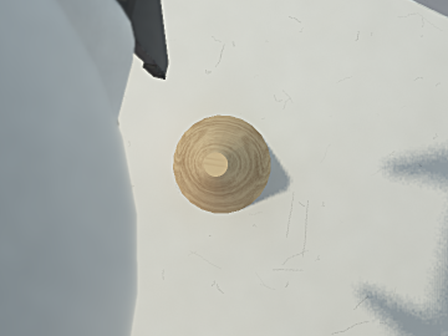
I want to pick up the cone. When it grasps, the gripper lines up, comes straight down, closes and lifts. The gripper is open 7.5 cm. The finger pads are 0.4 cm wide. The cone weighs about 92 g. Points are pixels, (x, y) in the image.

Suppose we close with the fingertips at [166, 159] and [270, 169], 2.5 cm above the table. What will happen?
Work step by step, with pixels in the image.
Way in: clear.
The fingers overlap it by 6.3 cm from their tips.
Width at the pads: 5.6 cm
Once gripped, the pads press on it about 20° from head-on.
Weight: about 92 g
Center of mass: [220, 164], 0.1 cm horizontally from the middle of where it's gripped
The pads can hold that.
Answer: It's held firmly, and lifts cleanly.
